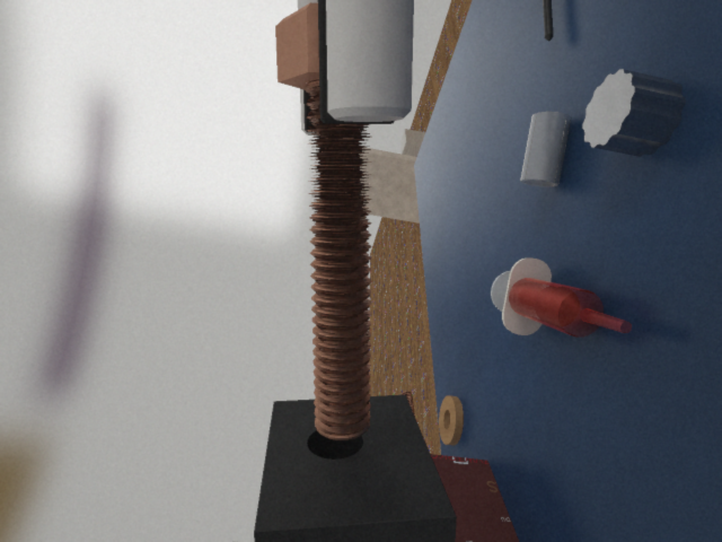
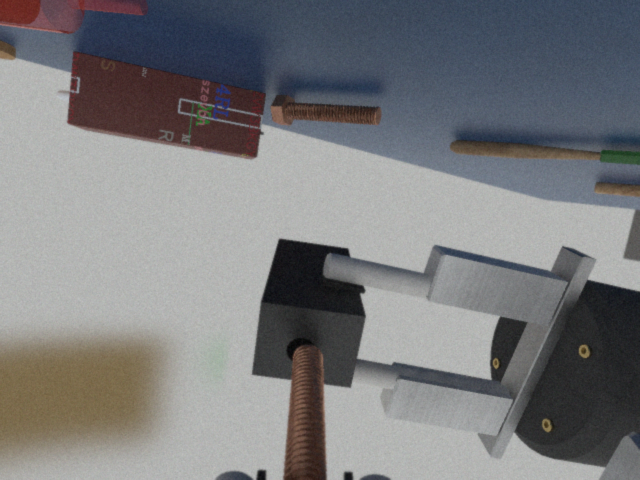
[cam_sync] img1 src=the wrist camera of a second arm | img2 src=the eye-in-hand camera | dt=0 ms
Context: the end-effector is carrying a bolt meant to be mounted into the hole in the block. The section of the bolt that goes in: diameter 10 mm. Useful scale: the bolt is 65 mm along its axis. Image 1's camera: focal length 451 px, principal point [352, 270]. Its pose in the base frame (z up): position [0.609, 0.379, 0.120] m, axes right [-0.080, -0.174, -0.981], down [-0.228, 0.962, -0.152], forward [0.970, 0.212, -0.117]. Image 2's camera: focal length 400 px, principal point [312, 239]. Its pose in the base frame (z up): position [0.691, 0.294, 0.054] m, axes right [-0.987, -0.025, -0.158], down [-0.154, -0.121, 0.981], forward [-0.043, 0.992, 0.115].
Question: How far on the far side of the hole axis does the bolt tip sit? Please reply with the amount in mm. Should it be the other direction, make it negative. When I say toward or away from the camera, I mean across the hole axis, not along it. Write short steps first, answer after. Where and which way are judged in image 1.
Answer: Image 1: tip at [342, 425], hole at [335, 441]
Image 2: tip at [308, 356], hole at [301, 350]
Let g be the gap along the axis, d the offset away from image 1's camera, and s the offset to the right in image 1
s ≈ 1.4 mm
In image 1 it looks 2.6 mm out along the axis: 0.83 g + 0.56 d - 0.01 s = 2.6
In image 2 it looks 2.4 mm across the axis (right is positive): -0.99 d + 0.15 s = 2.4
Solving: g = 4.6 mm, d = -2.2 mm
Answer: -2.2

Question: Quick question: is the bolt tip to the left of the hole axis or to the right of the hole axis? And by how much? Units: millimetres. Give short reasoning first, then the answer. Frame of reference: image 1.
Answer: Tip at [342, 425], hole at [335, 441]
Gap along the axis ≈ 4.7 mm
Pushed straight in, it lands at [342, 448]
Its miss has a component of 7.6 px to the right
Scale that way ≈ 5.53 px/mm
Offset = 7.6 / 5.53 = 1.4 mm
Answer: right, 1.4 mm

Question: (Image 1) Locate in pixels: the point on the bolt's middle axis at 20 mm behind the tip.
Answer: [341, 317]

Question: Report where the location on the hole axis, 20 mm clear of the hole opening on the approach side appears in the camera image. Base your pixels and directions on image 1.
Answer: [333, 339]

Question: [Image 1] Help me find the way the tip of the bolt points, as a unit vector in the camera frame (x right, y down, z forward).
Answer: [0.01, 0.97, 0.23]

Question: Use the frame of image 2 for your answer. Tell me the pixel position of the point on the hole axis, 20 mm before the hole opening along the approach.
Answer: [299, 388]

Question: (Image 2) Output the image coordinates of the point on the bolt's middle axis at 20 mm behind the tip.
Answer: [307, 396]

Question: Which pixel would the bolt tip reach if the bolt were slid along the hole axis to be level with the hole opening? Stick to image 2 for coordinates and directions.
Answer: [308, 348]
